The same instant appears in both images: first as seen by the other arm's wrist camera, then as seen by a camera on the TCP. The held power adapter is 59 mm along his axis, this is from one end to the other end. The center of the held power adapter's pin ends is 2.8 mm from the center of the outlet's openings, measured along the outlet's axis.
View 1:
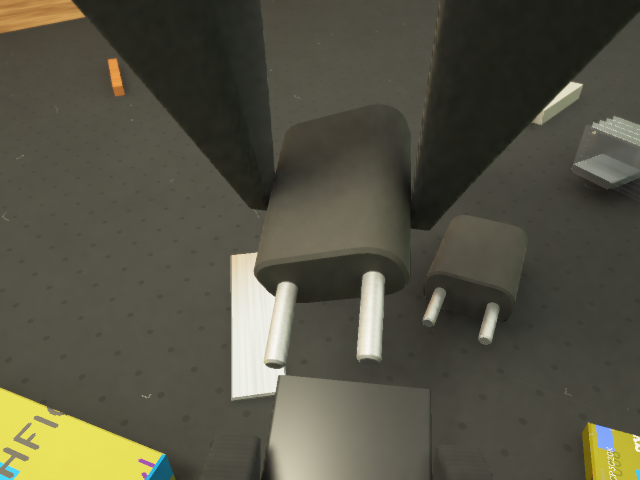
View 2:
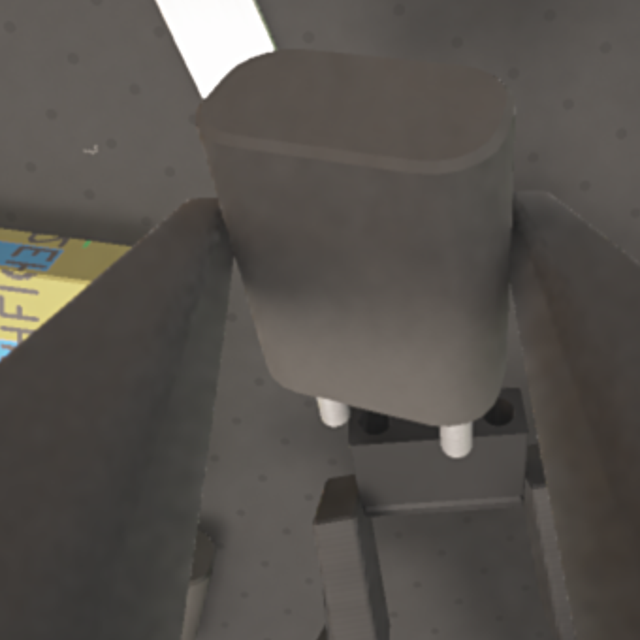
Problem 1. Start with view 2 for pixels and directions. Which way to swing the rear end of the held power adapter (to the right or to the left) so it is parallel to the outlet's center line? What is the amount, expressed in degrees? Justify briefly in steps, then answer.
Tip at [394, 430]
50 mm back along its center line: [360, 170]
If it were straight, that would be at [360, 170]
The difference has a component of 0.0 px to the right
At about 9.29 px/mm, that's 0.0 / 9.29 = 0.0 mm
Its rear end leans asin(0.0 / 50) = 0° that way
Answer: 0 degrees
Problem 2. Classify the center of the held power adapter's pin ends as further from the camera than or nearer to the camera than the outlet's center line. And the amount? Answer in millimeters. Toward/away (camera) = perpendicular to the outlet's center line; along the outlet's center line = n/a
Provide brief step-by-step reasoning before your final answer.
View 2: tip at [394, 430], outlet at [436, 416]
View 1: tip at [319, 363], outlet at [353, 389]
Let g be the gap along the axis, d the offset away from view 2's camera, and s the offset to the right in view 2
s ≈ -6.5 mm
In view 2 it looks -1.7 mm out along the axis: 0.55 g + 0.83 d + 0.04 s = -1.7
In view 1 it looks 3.8 mm out along the axis: 0.95 g - 0.3 d = 3.8
Solving: g = 2.9 mm, d = -3.6 mm
Answer: 3.6 mm nearer
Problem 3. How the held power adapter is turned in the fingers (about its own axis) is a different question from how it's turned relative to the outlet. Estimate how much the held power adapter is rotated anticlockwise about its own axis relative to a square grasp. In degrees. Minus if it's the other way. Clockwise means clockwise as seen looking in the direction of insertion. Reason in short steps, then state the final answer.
Across its tip, its midline runs from [323, 412] to [470, 449]
Square in the fingers, that would run from [317, 435] to [472, 424]
So it's rolled about 20° clockwise
Answer: -20
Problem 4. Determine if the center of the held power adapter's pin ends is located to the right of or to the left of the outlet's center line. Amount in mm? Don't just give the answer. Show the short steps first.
Tip at [394, 430], outlet at [436, 416]
Gap along the axis ≈ 2.8 mm
Pushed straight in, it lands at [396, 440]
Its miss has a component of 42.3 px to the left
Scale that way ≈ 6.52 px/mm
Offset = 42.3 / 6.52 = 6.5 mm
Answer: 6.5 mm left
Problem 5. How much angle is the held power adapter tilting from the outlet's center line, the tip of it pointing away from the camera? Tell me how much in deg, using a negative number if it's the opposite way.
0
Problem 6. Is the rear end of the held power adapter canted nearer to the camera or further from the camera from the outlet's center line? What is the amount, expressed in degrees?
0 degrees
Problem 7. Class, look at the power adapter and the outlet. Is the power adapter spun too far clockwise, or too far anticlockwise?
clockwise
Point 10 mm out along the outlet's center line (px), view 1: [356, 338]
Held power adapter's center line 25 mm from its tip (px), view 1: [332, 250]
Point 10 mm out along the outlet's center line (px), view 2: [433, 377]
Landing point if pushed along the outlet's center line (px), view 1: [317, 379]
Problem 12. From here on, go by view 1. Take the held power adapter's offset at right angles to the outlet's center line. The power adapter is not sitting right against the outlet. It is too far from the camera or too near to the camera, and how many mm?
Too near to the camera, by 3.5 mm.
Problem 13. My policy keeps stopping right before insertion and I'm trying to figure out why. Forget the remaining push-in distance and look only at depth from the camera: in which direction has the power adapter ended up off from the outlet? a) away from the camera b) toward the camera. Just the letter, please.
b
